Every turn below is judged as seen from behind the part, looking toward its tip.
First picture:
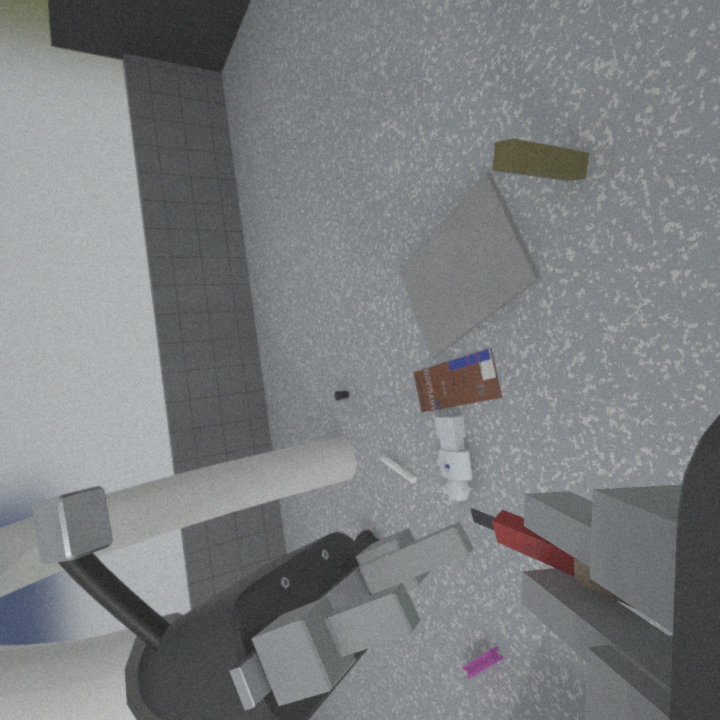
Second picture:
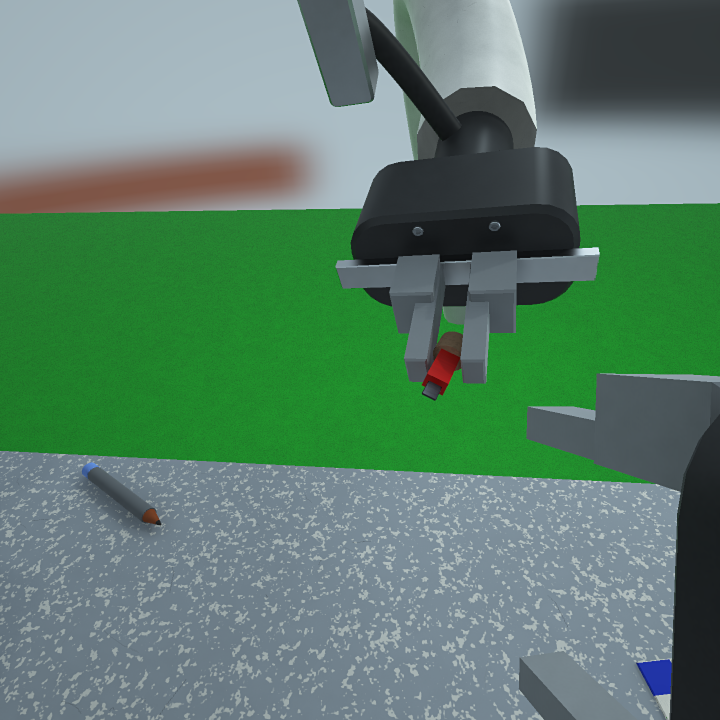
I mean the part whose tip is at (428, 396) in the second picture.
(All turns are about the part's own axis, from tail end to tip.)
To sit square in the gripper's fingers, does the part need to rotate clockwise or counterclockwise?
Clockwise
